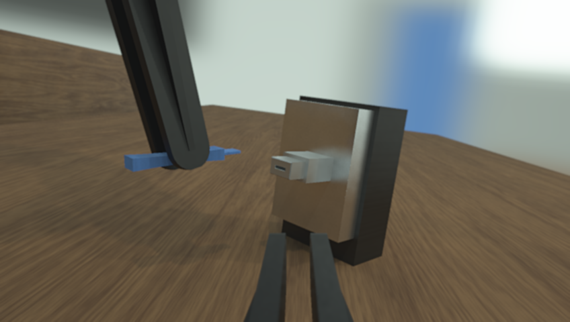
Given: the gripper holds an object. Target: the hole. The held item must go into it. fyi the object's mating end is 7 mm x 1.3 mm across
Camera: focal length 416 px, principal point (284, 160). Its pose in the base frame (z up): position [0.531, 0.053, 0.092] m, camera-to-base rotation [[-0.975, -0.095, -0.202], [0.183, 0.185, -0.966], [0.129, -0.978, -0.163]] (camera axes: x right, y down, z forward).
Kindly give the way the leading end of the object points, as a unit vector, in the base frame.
[-0.86, -0.50, 0.10]
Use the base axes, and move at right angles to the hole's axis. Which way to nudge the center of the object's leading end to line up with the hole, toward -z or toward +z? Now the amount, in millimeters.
-z, 7.2 mm
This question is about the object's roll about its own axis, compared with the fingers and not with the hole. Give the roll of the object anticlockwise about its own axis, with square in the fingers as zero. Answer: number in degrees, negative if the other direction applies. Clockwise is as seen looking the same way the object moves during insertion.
-10
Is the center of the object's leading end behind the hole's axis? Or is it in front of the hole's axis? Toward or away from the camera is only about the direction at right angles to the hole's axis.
Behind
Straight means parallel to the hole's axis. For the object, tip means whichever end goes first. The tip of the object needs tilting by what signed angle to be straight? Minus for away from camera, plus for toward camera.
-6°
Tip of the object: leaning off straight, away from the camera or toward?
Toward
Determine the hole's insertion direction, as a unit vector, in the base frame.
[-0.82, -0.57, 0.00]
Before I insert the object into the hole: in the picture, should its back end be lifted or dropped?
Lifted
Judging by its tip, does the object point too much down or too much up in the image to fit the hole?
up
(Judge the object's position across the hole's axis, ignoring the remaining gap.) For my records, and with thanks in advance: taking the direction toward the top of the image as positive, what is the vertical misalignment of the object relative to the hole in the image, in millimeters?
+9.2 mm
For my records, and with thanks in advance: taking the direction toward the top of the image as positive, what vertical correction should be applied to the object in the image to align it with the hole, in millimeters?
-9.2 mm
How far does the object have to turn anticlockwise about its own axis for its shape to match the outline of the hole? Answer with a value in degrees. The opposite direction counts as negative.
-3
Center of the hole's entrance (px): (280, 168)
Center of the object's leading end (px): (236, 150)
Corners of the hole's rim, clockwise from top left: (275, 164), (285, 168), (285, 171), (274, 168)
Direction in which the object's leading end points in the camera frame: [0.76, -0.11, 0.64]
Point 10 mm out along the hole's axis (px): (265, 168)
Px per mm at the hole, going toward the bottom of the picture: 2.0
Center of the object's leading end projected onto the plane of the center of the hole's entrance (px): (268, 150)
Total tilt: 8 degrees
